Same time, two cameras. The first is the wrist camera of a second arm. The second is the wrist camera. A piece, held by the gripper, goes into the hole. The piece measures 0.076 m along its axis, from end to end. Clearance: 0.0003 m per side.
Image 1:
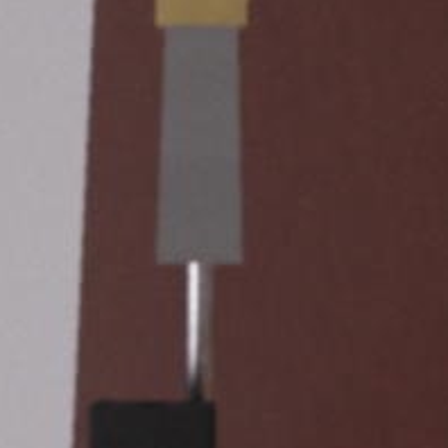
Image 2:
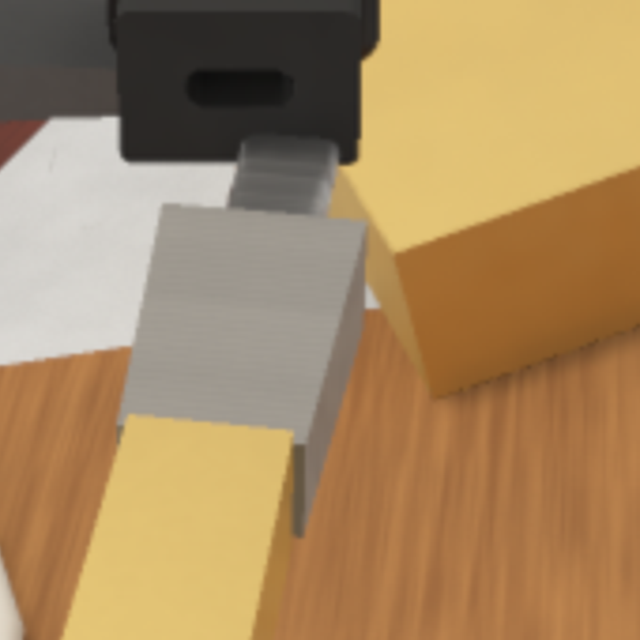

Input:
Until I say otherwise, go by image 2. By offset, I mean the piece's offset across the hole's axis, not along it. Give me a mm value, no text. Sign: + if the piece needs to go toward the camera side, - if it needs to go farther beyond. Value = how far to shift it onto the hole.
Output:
3.7

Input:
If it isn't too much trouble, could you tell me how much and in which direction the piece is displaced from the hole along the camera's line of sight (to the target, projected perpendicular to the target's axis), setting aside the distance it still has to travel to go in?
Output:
3.7 mm away from the camera
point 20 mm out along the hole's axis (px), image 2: [231, 289]
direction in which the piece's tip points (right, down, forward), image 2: [0.16, -0.46, 0.87]
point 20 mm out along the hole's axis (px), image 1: [156, 162]

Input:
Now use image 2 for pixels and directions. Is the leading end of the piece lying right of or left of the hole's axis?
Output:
right

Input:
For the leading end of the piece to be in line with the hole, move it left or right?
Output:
left
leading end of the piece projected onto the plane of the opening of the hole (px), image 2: [291, 145]
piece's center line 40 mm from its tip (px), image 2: [179, 609]

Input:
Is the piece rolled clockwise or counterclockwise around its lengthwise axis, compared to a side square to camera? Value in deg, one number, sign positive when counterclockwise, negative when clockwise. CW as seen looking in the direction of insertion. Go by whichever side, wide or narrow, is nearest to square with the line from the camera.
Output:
+10.6
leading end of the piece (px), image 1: [199, 397]
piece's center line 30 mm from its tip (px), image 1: [202, 35]
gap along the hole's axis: 0.5 mm
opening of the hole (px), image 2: [239, 89]
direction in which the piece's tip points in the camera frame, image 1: [-0.01, 0.98, 0.21]

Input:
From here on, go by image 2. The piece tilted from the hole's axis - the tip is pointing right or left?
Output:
right

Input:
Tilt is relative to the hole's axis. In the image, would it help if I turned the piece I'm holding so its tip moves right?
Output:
No
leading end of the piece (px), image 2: [291, 149]
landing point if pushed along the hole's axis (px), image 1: [199, 402]
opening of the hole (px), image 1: [154, 404]

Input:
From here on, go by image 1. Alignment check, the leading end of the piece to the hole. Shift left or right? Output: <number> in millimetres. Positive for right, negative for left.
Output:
-3.8

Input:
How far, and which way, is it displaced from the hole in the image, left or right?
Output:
3.8 mm right

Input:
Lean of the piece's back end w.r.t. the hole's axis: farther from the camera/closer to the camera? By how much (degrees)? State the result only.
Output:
closer, 7.2°

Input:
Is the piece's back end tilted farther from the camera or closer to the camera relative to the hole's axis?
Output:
closer
